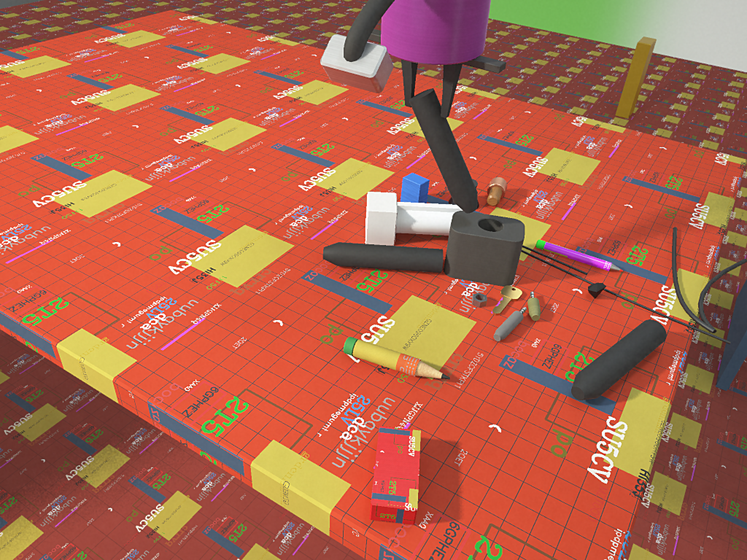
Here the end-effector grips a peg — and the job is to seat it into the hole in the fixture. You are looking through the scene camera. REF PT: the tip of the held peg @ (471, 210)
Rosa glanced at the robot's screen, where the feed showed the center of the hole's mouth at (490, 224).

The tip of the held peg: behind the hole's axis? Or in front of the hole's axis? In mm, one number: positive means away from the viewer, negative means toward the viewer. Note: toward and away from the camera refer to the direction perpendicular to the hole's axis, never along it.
-6.2

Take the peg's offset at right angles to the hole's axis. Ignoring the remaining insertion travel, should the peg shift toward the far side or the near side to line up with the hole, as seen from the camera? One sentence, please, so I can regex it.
It should shift toward the far side.

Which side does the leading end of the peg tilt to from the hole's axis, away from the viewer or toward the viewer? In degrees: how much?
Toward, 4 deg

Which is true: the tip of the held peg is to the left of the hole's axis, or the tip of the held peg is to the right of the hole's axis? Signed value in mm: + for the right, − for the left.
-20.5

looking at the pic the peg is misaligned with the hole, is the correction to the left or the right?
to the right

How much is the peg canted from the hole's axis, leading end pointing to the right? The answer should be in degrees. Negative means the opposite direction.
31

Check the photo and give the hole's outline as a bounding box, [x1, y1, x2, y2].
[478, 218, 503, 231]

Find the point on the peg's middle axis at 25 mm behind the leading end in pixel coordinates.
(461, 187)

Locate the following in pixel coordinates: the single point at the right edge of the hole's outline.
(503, 226)

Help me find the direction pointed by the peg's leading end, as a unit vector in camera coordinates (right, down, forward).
[0.43, 0.81, 0.39]

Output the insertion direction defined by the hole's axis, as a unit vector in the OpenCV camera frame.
[-0.06, 0.80, 0.60]

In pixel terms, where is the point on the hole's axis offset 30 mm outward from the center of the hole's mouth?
(496, 197)

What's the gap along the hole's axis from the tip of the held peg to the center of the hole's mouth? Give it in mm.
15.5 mm

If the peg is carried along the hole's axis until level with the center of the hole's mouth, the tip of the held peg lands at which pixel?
(468, 224)

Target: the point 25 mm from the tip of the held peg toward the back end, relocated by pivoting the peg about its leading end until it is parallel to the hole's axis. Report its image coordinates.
(475, 186)

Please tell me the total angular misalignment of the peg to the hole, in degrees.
31 deg
